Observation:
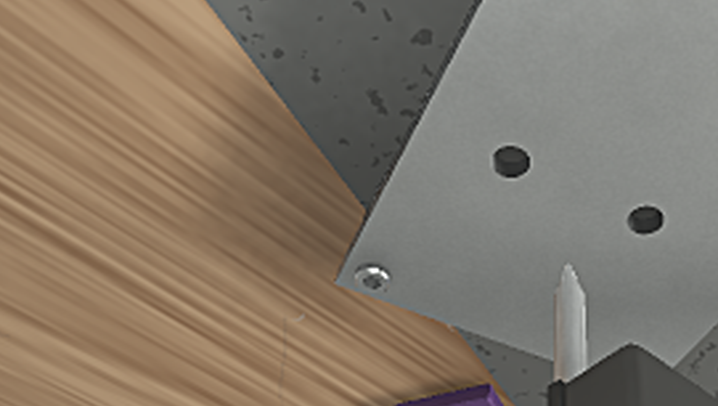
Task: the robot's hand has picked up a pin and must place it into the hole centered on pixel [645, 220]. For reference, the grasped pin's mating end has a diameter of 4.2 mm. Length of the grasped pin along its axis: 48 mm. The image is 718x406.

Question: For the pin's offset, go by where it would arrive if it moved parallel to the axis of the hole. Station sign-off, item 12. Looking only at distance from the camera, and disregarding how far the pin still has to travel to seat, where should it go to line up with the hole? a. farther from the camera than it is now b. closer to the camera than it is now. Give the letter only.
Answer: a
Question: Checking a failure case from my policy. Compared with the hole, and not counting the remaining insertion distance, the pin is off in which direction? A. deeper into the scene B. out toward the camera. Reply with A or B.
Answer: B
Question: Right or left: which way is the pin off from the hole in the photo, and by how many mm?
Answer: Left, 12 mm
